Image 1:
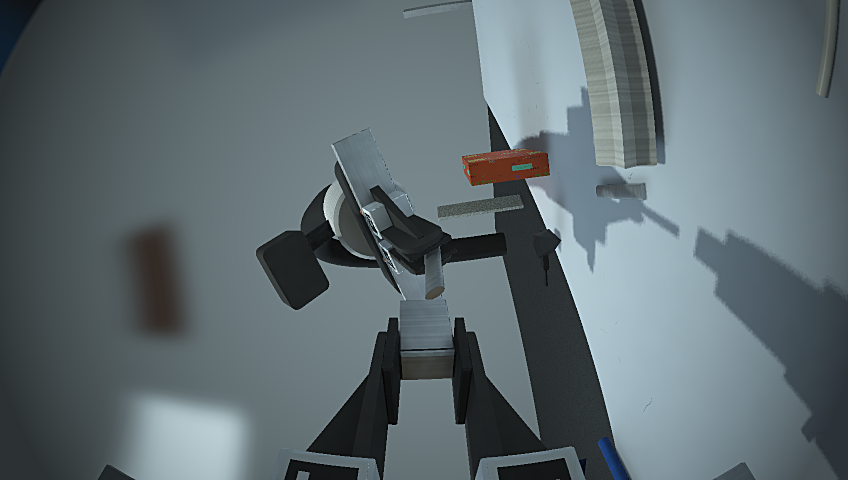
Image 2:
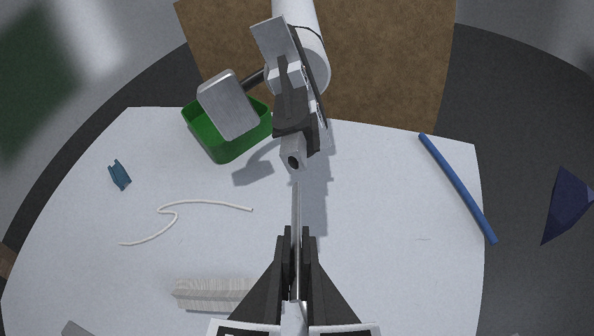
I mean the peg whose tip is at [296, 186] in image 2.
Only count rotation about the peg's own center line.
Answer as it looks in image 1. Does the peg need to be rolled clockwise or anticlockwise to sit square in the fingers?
clockwise
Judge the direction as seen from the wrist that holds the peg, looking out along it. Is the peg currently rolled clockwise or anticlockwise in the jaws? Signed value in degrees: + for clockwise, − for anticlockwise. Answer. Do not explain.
16
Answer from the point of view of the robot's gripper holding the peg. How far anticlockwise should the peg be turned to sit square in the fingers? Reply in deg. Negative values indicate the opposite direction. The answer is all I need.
16
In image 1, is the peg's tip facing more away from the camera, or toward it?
toward
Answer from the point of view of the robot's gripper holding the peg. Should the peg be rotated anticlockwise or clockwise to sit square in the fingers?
anticlockwise
